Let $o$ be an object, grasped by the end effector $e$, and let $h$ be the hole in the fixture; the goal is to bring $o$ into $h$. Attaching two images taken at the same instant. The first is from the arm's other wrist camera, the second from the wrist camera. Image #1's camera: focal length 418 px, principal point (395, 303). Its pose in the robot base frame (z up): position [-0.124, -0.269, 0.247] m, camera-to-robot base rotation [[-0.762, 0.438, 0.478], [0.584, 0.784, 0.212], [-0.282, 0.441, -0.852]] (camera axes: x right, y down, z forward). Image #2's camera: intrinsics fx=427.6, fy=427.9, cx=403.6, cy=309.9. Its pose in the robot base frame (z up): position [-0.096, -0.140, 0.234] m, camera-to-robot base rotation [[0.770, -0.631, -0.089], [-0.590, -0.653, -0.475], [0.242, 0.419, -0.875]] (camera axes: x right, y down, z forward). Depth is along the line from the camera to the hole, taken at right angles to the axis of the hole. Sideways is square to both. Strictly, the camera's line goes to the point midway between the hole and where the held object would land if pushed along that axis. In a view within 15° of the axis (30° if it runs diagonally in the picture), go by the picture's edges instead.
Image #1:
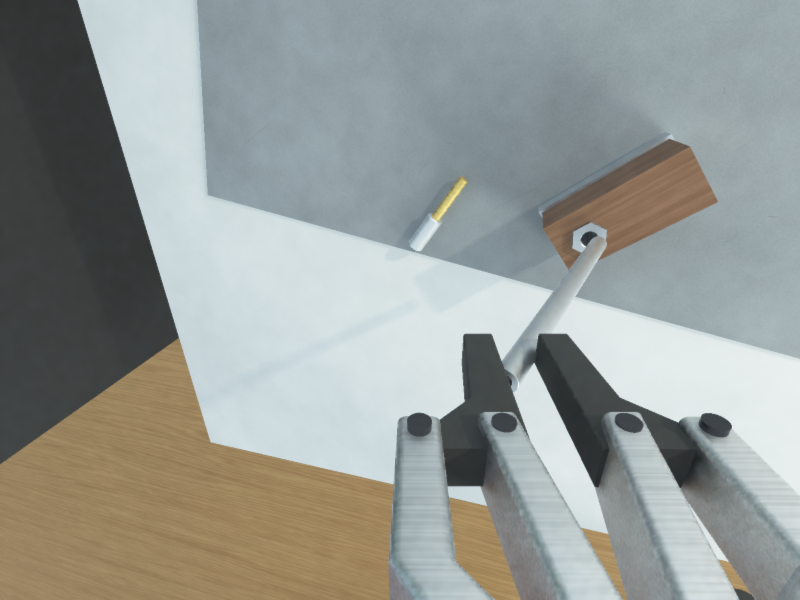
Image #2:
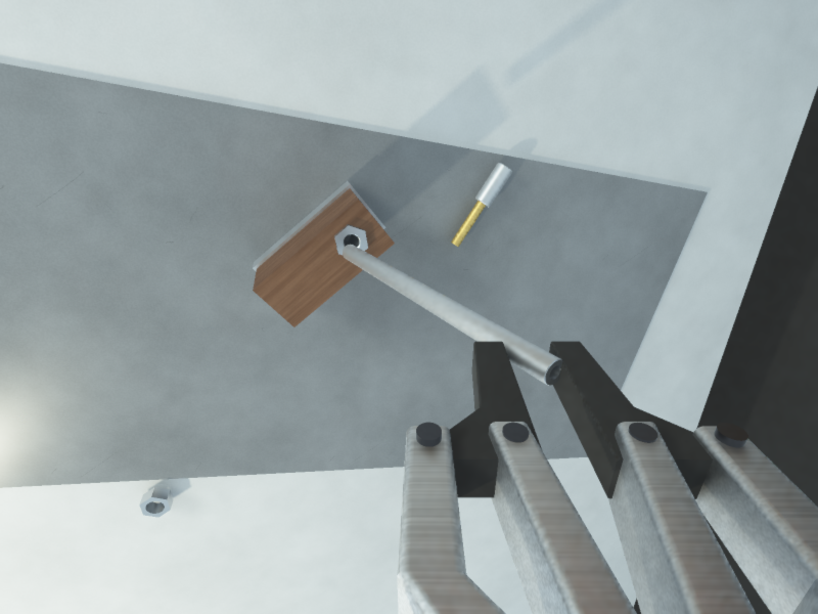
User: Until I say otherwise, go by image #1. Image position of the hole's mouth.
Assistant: (589, 239)
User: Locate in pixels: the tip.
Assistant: (598, 244)
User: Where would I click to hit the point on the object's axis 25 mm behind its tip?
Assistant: (585, 262)
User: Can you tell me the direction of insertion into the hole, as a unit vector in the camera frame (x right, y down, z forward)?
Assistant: [0.28, -0.44, 0.85]
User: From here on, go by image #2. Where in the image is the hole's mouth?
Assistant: (351, 242)
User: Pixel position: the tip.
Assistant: (349, 252)
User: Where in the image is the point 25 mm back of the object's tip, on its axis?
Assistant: (376, 267)
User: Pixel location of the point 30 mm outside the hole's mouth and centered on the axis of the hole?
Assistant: (361, 263)
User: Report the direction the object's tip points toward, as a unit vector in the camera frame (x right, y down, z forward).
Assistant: [-0.52, -0.35, 0.78]
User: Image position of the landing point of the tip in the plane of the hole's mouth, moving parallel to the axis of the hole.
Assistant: (346, 245)
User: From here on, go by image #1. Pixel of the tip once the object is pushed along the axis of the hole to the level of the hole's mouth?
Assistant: (595, 237)
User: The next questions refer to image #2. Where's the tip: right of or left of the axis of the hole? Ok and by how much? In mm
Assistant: 2.6 mm left
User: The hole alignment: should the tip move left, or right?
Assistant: Right
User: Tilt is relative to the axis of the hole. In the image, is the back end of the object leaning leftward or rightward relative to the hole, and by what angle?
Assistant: Rightward, 17°
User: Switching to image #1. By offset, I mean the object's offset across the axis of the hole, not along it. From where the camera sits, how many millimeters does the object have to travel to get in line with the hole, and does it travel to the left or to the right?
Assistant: 2.7 mm, to the left
